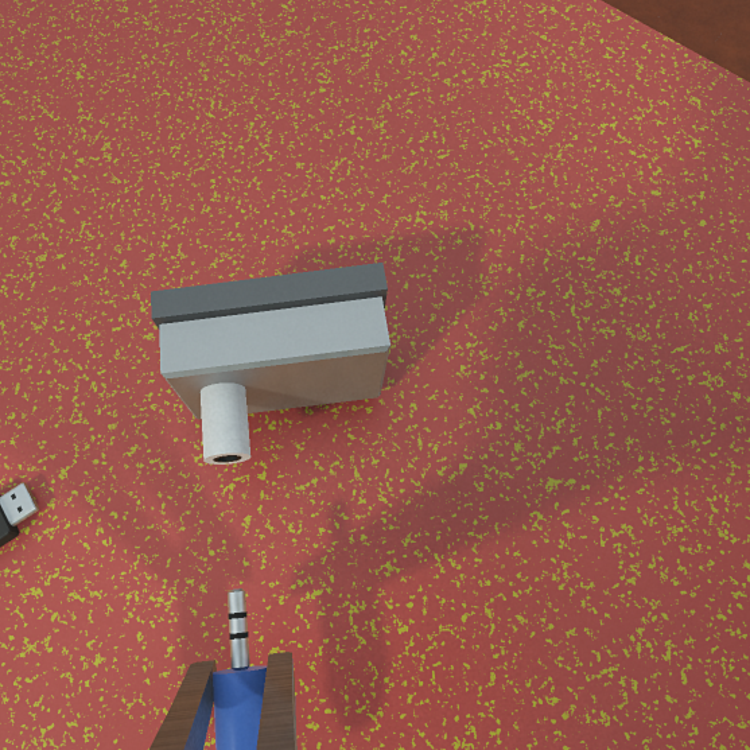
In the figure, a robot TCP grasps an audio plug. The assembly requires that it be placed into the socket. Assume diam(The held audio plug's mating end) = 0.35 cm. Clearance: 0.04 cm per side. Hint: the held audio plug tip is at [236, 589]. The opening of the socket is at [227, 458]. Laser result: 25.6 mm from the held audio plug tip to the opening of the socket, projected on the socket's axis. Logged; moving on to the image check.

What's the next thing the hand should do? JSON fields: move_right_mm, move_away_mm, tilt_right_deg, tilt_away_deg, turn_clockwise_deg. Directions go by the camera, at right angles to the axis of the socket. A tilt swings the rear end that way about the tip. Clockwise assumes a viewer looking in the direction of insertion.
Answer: {"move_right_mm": 0.0, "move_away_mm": 0.1, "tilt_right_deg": 0, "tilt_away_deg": 0, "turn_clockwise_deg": 0}
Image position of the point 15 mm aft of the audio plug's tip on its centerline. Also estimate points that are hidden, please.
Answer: [241, 675]
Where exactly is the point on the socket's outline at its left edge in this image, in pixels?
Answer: [217, 459]
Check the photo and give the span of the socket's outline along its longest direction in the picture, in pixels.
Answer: 21
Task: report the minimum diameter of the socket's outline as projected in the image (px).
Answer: 5
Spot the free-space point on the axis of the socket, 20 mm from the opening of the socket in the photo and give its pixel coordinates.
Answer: [234, 559]
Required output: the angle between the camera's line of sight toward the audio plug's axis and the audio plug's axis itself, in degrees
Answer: 88
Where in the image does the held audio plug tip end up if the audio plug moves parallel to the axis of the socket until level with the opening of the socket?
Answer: [227, 458]
